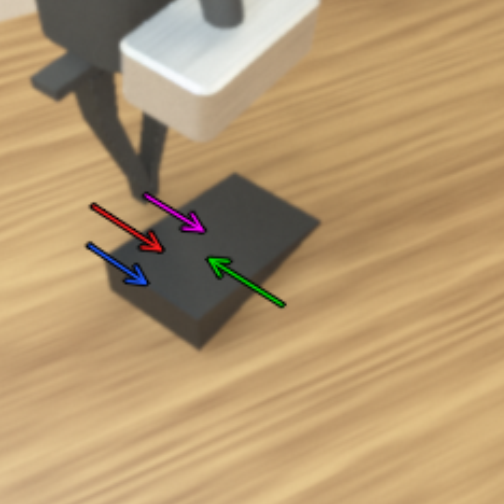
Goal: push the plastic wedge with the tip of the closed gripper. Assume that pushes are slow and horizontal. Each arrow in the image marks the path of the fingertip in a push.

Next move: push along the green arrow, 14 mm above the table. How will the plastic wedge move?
It slides along with almost no turn.

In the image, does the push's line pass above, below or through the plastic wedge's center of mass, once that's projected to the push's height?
Through it

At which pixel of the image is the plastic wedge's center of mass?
(201, 261)
